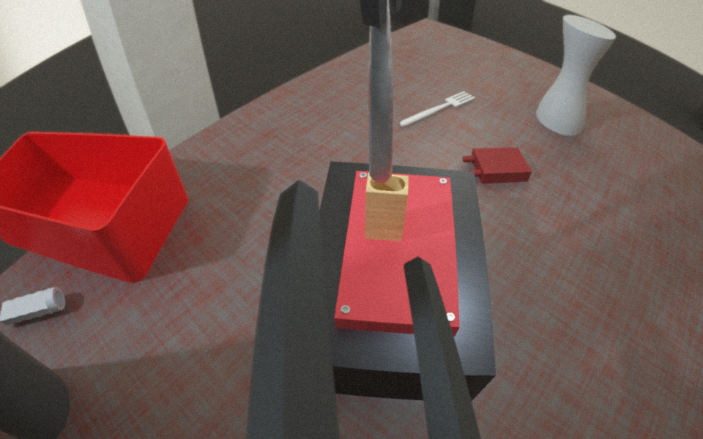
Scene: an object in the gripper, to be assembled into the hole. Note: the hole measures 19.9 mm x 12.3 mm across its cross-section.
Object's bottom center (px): (380, 181)
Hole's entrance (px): (387, 183)
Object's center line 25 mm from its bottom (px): (380, 140)
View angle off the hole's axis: 46°
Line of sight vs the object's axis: 57°
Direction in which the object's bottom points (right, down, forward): [0.03, 0.78, 0.63]
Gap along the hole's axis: 5 mm
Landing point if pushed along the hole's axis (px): (380, 187)
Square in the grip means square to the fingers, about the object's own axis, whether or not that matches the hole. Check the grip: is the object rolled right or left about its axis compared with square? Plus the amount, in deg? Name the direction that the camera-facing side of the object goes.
18° right
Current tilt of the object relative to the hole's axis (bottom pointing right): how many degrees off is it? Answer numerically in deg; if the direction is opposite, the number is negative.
2
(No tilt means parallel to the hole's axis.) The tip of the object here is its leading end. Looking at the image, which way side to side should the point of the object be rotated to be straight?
Left
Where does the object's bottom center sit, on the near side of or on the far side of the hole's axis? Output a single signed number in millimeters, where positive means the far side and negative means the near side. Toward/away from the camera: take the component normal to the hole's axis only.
-4
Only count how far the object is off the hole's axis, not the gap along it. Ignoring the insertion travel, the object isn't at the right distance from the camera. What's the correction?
Move it farther from the camera.
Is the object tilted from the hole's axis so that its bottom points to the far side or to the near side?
Near side
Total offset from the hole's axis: 6 mm
